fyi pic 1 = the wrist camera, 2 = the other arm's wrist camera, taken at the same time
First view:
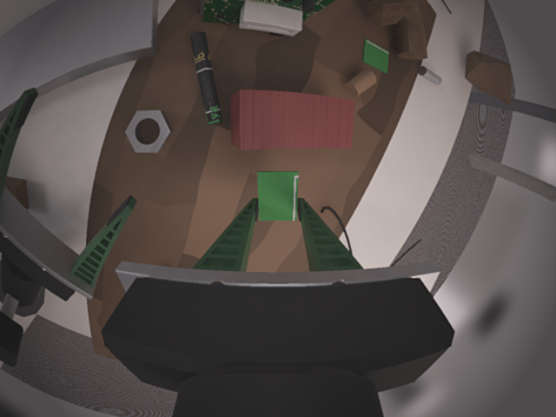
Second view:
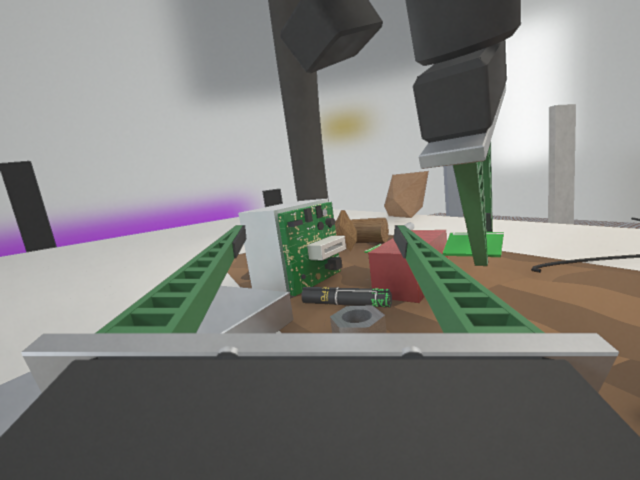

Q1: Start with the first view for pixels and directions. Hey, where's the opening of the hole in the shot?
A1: (270, 28)
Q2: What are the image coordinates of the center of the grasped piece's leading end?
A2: (278, 171)
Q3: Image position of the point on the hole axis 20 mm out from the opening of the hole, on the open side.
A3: (268, 58)
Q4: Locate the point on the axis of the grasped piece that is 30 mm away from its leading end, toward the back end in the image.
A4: (278, 217)
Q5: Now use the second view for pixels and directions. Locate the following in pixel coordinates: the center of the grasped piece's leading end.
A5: (446, 243)
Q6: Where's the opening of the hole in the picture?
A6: (334, 247)
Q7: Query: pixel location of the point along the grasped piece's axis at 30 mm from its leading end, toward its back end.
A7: (498, 244)
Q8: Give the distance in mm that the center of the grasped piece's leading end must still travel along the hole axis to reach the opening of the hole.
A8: 86 mm
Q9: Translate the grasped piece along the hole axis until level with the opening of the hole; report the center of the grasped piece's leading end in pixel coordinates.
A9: (339, 241)
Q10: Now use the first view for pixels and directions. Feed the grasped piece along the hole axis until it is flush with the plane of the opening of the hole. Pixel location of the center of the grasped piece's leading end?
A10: (286, 29)
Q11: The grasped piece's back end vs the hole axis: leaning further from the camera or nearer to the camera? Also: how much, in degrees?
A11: Further, 1.2°
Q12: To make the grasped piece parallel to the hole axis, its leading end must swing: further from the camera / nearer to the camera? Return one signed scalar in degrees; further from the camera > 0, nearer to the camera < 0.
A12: 1.2
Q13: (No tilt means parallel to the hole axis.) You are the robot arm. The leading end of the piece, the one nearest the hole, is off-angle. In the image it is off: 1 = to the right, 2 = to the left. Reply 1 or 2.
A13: 2
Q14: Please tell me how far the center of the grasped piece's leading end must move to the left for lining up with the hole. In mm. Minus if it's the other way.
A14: 9
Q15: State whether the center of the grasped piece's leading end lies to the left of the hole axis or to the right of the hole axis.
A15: Right
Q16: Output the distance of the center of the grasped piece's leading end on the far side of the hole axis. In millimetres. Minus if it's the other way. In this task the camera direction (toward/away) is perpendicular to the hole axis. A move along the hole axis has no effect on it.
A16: 0
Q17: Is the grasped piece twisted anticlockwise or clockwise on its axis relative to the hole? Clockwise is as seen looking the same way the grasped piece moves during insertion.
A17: Anticlockwise
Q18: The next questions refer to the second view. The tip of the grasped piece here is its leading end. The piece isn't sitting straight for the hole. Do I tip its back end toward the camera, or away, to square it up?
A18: Toward
